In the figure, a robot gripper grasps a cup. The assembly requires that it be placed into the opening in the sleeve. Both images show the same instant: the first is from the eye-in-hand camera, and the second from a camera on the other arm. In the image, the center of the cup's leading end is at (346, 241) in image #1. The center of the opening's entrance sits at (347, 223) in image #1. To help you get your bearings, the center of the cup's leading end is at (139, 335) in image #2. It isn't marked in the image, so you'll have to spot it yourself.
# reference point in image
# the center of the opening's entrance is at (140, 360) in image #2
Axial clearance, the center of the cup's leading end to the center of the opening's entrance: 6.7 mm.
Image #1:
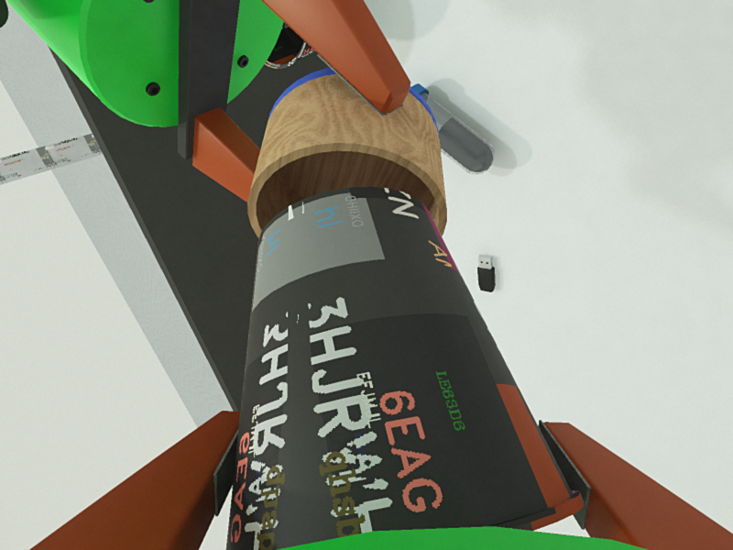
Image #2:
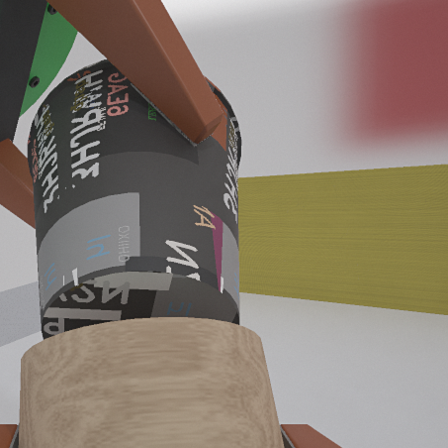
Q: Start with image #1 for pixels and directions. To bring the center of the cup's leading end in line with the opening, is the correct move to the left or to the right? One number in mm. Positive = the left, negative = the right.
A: 0.1
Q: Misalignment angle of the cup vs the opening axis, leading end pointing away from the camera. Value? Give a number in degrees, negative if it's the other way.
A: -8
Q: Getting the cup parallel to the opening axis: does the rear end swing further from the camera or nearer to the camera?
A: nearer
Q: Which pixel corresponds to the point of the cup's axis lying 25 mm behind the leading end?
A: (361, 320)
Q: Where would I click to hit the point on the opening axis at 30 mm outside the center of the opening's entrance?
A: (341, 309)
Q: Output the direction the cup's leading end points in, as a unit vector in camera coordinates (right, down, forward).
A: [-0.18, -0.88, 0.43]
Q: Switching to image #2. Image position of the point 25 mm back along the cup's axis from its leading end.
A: (137, 263)
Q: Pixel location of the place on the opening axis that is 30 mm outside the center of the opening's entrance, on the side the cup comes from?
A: (131, 256)
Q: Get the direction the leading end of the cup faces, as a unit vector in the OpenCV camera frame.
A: [-0.01, 0.76, -0.65]
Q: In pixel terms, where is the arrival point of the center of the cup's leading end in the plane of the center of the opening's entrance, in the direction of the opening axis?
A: (142, 360)
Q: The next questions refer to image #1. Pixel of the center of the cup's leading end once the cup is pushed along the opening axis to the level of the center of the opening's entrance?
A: (347, 224)
